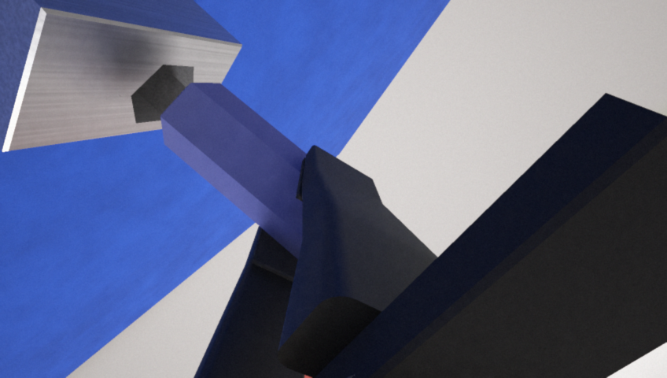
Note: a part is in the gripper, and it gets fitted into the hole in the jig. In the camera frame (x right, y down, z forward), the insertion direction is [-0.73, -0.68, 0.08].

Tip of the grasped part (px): (190, 111)
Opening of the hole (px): (165, 94)
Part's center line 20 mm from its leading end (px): (237, 151)
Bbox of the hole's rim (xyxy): [131, 64, 193, 122]
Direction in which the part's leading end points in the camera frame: [-0.77, -0.63, 0.10]
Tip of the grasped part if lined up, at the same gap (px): (191, 119)
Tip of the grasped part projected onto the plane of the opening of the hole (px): (163, 86)
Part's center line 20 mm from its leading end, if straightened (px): (236, 154)

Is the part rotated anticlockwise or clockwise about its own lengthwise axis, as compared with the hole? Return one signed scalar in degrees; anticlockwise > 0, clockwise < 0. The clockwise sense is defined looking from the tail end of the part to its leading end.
0

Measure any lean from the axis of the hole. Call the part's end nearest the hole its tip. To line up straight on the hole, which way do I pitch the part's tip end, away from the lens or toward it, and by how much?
Toward the lens, 2°

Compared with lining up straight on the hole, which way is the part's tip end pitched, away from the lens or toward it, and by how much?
Away from the lens, 2°

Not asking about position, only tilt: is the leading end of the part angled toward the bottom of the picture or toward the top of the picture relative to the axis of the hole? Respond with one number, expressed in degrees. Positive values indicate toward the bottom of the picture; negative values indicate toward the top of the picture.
3

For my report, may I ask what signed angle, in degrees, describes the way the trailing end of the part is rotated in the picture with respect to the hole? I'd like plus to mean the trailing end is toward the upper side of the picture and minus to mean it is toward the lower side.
+3°

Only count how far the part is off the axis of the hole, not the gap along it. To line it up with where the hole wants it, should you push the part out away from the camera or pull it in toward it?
Push out
